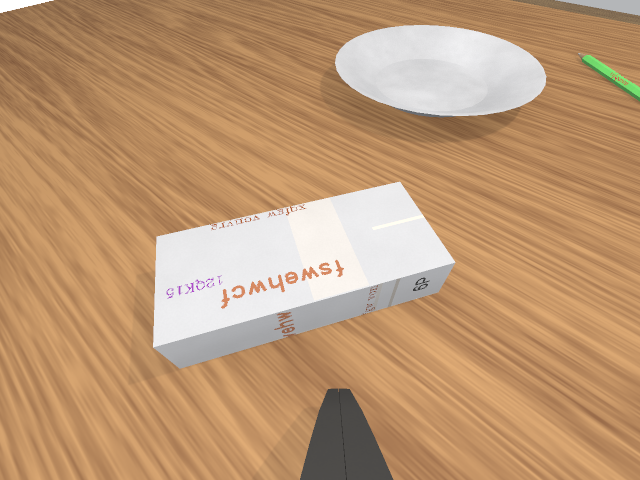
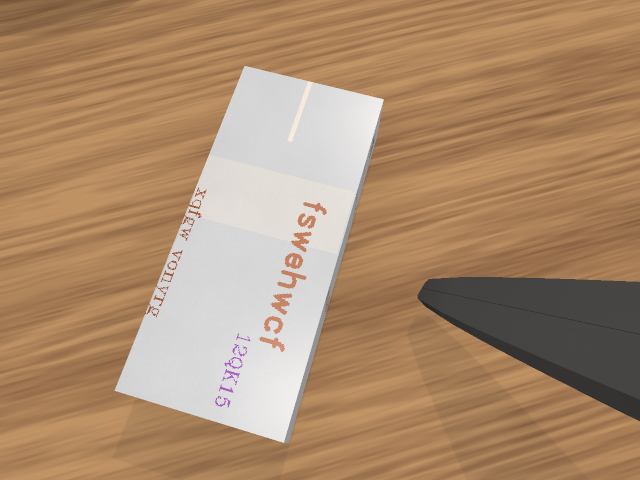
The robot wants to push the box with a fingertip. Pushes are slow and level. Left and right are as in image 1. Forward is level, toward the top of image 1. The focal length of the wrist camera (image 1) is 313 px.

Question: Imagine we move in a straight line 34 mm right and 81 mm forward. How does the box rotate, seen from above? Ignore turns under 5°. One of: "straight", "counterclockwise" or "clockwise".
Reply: counterclockwise

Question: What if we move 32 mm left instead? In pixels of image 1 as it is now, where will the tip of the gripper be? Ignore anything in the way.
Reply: (260, 394)
